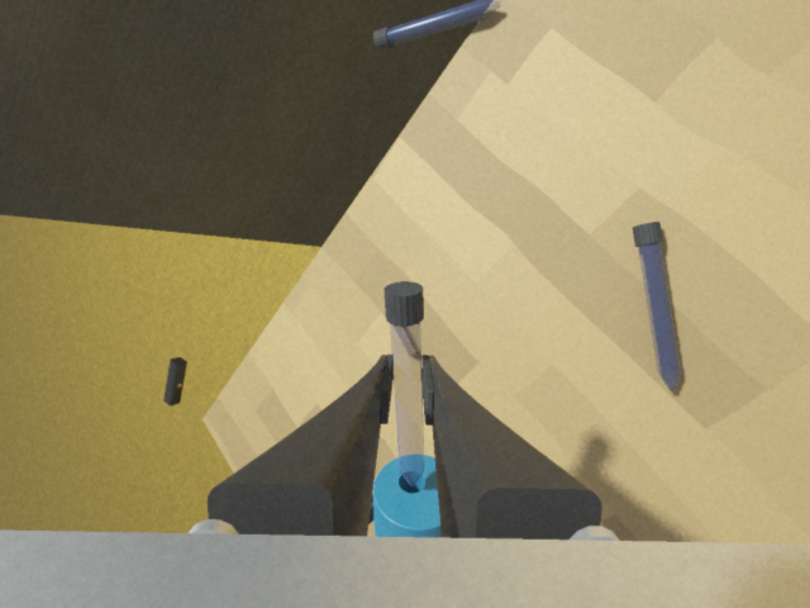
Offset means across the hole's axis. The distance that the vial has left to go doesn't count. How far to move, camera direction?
4.8 mm away from the camera.

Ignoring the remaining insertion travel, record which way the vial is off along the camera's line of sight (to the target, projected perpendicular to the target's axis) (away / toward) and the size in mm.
Toward, 4.8 mm

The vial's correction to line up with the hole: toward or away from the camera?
Away

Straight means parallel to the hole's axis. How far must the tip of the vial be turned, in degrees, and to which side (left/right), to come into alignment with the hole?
3 degrees, left

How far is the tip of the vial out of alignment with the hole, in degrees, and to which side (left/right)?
3 degrees, right

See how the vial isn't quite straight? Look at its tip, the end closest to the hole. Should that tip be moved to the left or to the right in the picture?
Left
